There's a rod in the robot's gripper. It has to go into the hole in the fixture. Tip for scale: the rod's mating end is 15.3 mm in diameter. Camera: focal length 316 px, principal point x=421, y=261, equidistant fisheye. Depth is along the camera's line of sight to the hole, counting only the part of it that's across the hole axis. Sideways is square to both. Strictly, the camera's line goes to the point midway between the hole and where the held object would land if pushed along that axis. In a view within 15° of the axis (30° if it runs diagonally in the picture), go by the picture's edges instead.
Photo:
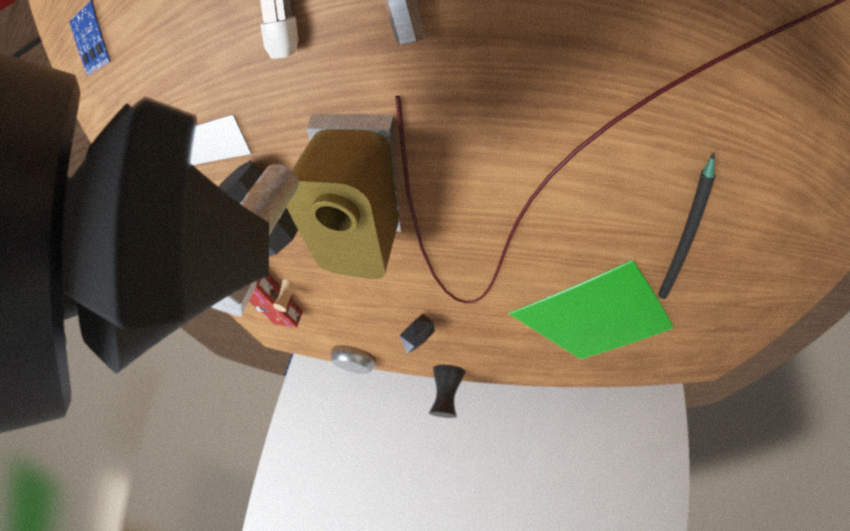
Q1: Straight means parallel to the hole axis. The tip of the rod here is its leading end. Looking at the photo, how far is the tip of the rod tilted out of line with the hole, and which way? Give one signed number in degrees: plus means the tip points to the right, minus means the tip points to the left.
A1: 4°
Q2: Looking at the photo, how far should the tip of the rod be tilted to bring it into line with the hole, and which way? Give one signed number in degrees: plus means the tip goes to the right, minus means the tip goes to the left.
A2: -4°
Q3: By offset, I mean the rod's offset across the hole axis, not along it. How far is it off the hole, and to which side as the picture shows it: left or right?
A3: 27.7 mm to the left
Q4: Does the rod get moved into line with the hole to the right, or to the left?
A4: right
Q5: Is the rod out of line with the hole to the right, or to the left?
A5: left
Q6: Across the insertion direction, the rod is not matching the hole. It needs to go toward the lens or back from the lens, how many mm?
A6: Back from the lens, 18.4 mm.
